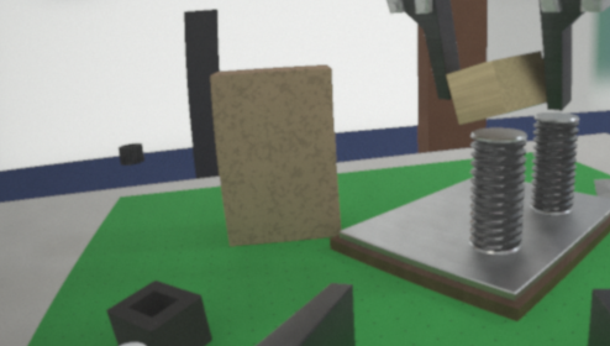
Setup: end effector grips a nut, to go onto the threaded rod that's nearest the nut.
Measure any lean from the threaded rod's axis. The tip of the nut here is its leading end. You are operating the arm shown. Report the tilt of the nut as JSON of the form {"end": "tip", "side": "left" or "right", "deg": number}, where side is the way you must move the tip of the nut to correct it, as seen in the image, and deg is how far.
{"end": "tip", "side": "left", "deg": 16}

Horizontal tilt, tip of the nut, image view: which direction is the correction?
Left

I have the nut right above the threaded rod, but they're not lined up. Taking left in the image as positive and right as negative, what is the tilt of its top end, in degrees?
16°

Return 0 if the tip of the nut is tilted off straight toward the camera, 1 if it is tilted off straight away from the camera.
0

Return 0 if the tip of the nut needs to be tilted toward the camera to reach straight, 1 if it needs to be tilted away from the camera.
1

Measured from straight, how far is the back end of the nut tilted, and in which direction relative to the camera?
8°, away from the camera

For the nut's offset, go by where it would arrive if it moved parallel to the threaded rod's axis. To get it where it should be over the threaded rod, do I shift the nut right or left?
left
